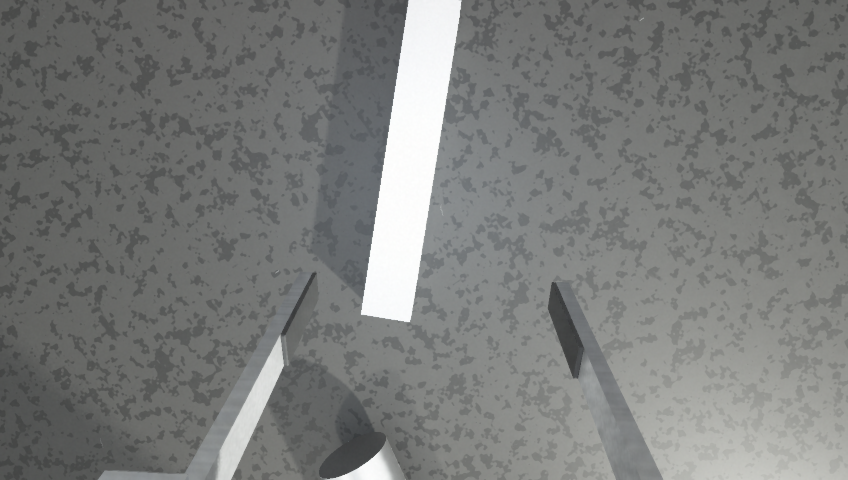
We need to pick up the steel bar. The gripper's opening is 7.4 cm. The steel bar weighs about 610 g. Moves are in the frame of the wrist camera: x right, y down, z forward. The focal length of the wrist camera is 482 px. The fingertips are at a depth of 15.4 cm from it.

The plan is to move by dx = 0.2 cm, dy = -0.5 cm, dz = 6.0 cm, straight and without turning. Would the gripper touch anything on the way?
No.

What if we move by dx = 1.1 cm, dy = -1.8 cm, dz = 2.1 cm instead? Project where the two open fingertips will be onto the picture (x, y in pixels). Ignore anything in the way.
[361, 231] and [565, 239]

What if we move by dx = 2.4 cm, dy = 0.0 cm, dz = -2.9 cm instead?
[384, 296] and [671, 308]
